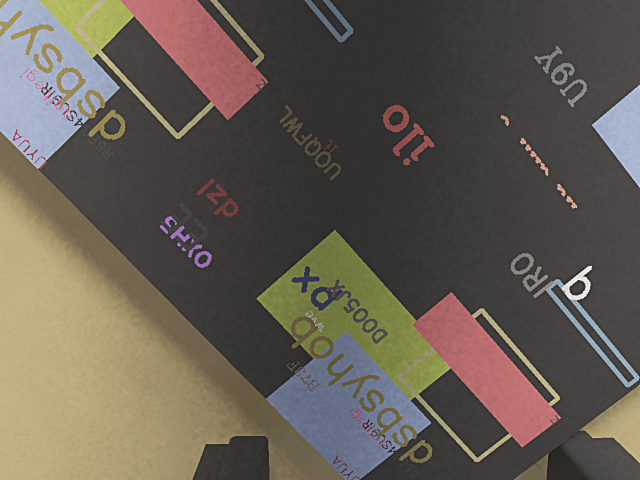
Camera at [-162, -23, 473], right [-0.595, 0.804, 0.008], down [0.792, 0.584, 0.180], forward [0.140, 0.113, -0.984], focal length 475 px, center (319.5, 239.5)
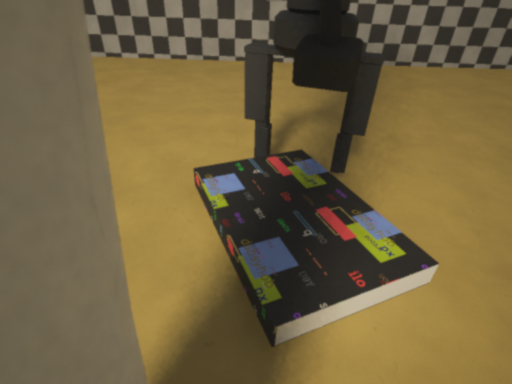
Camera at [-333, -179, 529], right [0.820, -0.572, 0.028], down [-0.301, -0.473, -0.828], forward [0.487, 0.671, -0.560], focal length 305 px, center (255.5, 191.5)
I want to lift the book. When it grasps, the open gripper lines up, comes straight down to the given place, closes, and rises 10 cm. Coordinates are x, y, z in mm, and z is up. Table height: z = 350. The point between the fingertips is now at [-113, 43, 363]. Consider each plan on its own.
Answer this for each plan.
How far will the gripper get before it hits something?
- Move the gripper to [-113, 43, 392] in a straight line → All the way
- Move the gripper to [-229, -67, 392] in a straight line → About 4 mm
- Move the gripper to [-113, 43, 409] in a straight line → All the way
